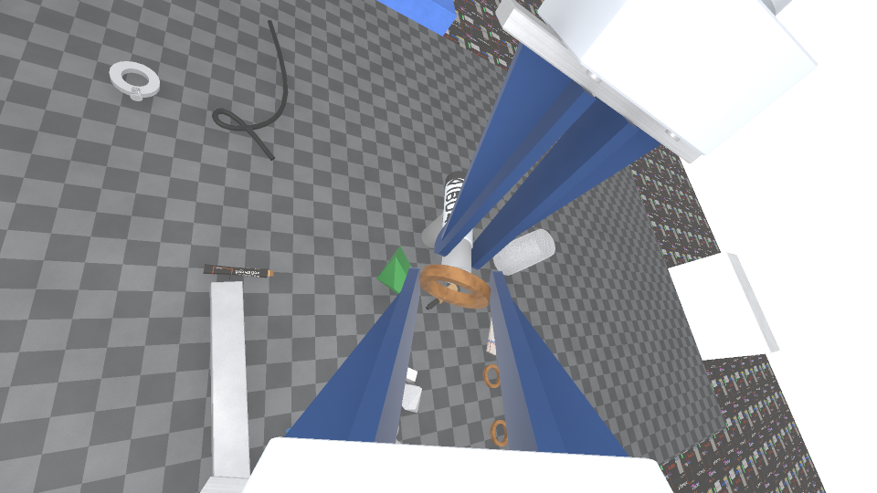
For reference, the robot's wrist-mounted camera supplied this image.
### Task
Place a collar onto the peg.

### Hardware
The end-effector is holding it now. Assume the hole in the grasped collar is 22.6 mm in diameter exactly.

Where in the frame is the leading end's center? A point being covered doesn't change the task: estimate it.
(456, 281)

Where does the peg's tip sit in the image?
(456, 275)

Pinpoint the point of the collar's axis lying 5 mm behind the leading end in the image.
(452, 292)

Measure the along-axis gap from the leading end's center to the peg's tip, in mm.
11.4

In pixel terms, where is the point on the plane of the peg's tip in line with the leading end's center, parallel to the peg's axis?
(457, 261)

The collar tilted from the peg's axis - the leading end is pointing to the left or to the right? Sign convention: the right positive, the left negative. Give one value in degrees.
16

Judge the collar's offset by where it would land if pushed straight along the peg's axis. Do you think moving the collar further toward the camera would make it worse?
Yes

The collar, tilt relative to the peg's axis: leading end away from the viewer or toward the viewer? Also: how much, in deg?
14° toward

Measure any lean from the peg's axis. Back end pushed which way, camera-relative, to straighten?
Toward the camera.
